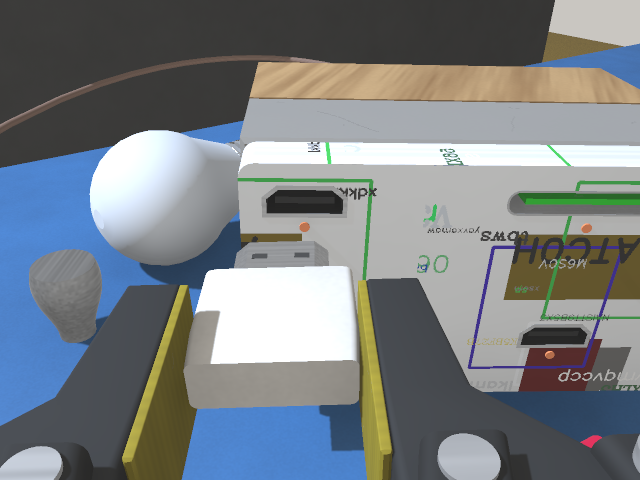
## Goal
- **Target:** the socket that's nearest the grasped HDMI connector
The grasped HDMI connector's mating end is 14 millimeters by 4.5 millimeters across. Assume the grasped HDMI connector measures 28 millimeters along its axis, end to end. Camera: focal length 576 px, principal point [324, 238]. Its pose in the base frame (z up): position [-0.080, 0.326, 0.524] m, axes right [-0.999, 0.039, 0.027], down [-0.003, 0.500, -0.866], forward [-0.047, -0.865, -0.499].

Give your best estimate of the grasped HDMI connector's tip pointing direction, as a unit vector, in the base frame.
[-0.02, -1.00, 0.00]
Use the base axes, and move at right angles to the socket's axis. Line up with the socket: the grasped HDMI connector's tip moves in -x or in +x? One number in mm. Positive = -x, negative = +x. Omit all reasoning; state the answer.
3.6
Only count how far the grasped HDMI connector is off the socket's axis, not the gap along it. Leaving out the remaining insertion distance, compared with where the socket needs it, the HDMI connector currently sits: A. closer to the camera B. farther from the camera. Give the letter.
A
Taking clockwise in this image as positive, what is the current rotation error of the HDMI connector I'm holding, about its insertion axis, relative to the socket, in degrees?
-2°
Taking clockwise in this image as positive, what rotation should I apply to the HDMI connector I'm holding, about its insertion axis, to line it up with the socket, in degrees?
+2°
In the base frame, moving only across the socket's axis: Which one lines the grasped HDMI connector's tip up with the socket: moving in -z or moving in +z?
-z
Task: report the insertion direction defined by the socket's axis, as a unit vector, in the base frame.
[0.00, -1.00, 0.00]
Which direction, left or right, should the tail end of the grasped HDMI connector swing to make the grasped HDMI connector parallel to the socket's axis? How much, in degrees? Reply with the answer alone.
Right, 1°
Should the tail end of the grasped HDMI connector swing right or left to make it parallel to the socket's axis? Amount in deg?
Right, 1°
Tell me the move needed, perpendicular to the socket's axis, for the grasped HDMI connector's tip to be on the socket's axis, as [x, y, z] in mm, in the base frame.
[-3.6, 0.0, -1.6]
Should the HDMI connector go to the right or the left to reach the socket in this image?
The right
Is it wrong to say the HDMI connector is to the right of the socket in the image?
Yes
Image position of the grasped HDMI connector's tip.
[282, 253]
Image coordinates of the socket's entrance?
[304, 201]
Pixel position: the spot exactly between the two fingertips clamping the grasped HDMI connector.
[277, 331]
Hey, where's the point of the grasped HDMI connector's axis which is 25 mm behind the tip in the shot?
[274, 365]
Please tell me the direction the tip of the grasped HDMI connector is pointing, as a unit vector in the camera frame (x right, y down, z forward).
[-0.02, -0.50, 0.86]
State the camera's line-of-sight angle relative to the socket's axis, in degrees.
26°
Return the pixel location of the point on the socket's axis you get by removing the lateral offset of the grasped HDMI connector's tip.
[306, 262]
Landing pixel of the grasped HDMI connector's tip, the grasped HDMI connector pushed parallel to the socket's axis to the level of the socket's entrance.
[285, 194]
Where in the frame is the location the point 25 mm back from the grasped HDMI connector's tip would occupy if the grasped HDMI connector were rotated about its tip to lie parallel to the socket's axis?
[277, 365]
